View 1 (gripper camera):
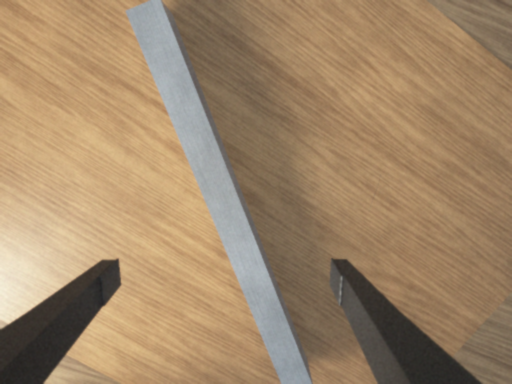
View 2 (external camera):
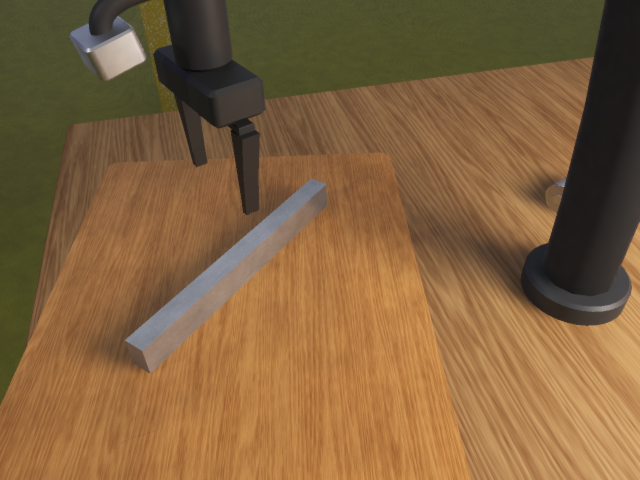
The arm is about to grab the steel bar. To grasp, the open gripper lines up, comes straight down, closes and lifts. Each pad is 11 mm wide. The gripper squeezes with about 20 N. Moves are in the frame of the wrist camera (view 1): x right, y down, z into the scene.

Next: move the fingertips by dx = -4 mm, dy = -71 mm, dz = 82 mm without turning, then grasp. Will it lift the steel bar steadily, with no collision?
No

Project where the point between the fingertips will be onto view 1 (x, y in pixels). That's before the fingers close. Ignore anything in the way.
(231, 129)

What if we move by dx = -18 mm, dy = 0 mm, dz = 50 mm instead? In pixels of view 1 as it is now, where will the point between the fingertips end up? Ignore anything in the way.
(200, 248)

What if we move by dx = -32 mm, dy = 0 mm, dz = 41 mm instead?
(170, 252)

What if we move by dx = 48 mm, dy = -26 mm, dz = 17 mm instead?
(339, 203)

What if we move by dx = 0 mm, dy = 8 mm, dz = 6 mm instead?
(227, 286)
